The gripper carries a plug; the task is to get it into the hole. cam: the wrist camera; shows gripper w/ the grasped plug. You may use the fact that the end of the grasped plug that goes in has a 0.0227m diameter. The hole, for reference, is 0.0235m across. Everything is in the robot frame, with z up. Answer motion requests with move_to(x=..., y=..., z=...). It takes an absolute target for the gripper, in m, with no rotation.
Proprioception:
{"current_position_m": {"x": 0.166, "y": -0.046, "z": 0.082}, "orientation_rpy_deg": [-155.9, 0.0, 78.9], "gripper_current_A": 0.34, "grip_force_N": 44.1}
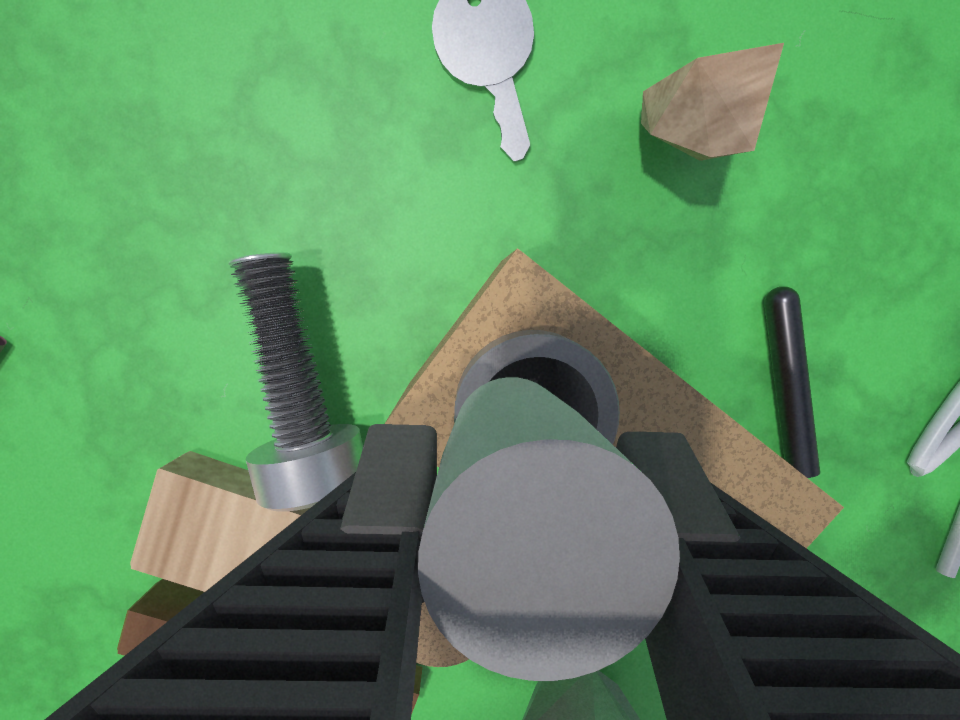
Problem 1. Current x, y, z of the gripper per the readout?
{"x": 0.166, "y": -0.046, "z": 0.082}
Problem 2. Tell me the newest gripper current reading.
0.34 A
